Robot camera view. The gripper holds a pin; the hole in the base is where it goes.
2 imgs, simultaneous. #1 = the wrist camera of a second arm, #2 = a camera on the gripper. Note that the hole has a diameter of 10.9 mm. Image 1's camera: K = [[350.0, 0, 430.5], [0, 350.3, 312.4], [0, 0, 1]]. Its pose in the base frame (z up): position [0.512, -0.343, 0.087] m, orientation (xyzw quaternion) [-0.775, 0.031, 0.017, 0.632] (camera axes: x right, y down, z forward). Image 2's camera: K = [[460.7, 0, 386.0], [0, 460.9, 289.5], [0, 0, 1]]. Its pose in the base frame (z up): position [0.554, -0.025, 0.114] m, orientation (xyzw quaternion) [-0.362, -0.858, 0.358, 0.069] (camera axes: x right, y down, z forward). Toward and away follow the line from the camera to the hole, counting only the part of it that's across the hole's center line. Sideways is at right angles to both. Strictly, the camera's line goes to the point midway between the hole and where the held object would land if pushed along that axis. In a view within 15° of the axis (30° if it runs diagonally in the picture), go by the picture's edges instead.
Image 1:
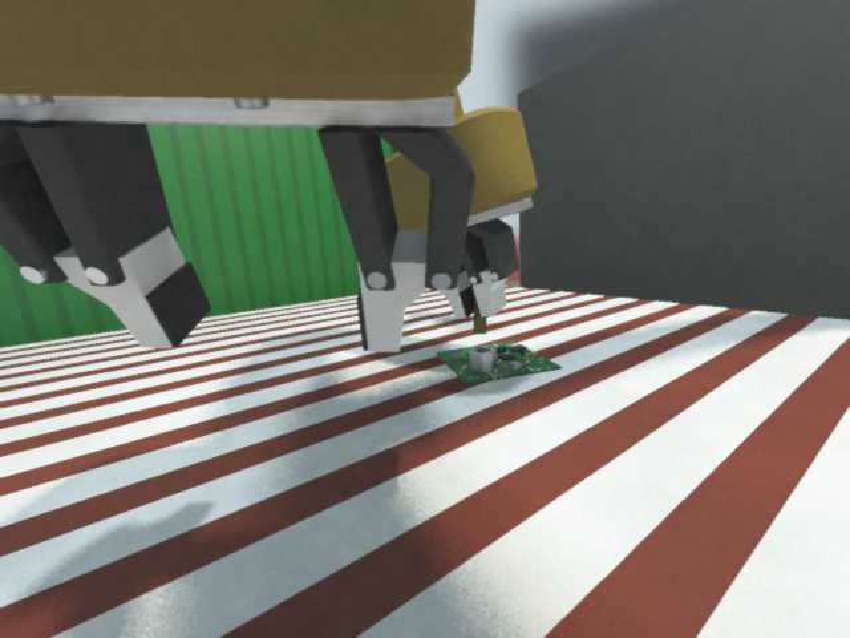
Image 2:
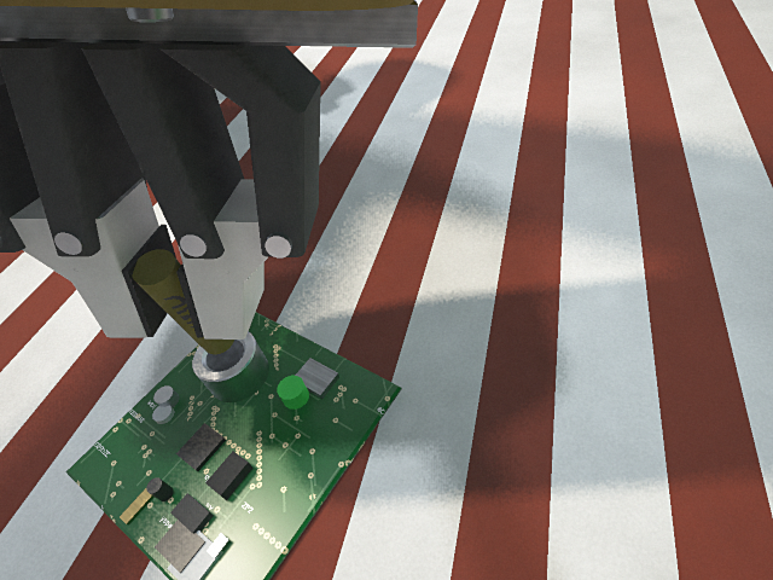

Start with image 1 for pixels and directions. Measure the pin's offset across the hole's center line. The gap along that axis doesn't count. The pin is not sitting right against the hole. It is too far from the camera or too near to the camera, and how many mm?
Too far from the camera, by 3.9 mm.
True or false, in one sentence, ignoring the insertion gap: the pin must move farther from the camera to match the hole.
False, it must not move farther from the camera.
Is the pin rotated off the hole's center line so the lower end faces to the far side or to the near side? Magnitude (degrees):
near side, 10.9°
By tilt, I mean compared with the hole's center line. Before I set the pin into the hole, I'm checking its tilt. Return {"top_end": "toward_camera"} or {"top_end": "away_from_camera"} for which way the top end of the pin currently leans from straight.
{"top_end": "away_from_camera"}
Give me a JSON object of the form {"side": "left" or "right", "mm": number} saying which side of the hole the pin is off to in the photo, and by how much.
{"side": "left", "mm": 1.3}
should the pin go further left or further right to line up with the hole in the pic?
further right
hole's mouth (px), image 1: (482, 349)
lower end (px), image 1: (480, 333)
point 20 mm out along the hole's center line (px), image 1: (481, 320)
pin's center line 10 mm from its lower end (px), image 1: (480, 319)
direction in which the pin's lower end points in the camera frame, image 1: [-0.01, 1.00, 0.02]
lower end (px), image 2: (218, 339)
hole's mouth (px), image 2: (223, 352)
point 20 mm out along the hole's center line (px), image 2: (191, 307)
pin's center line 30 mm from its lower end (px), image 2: (161, 275)
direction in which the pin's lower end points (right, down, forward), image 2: [0.08, 0.52, 0.85]
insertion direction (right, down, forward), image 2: [0.14, 0.66, 0.73]
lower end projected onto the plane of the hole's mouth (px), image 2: (232, 359)
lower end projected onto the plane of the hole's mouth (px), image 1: (480, 347)
